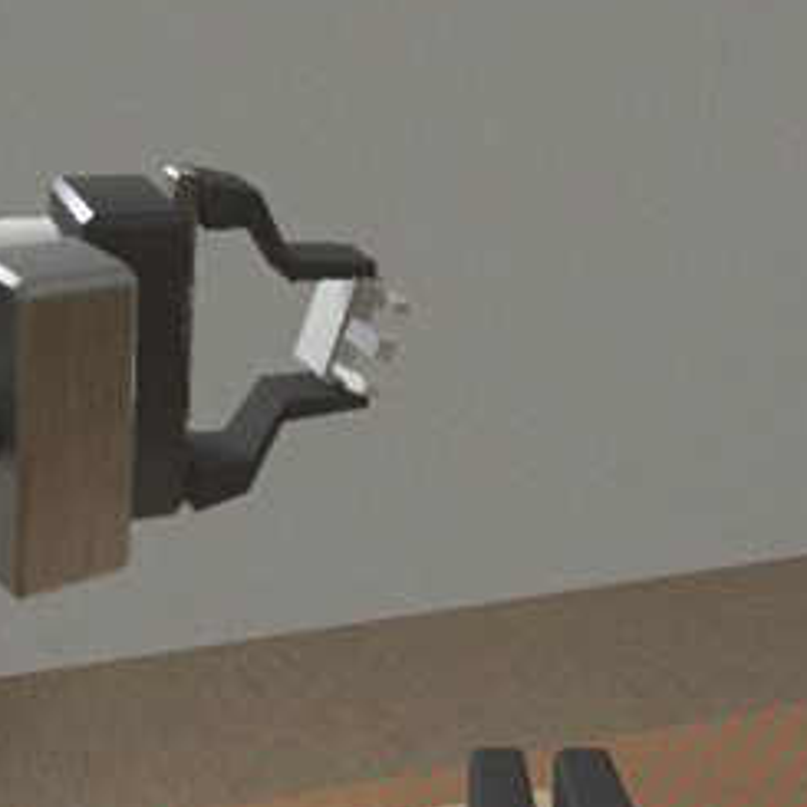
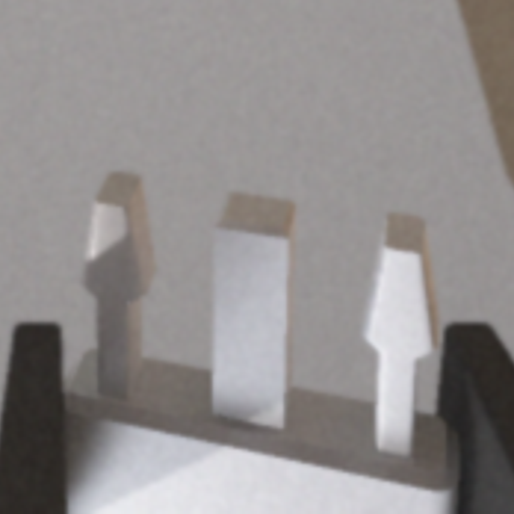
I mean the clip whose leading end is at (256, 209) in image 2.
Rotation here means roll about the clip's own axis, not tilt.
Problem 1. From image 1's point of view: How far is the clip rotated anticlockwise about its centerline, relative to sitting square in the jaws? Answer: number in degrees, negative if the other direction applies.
-19
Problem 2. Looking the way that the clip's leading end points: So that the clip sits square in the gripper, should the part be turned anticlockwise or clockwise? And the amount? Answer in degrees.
clockwise, 19°
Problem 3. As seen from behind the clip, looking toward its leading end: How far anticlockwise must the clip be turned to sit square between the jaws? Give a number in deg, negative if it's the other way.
-19
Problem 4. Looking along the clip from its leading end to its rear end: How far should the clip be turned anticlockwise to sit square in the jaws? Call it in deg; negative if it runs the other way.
19
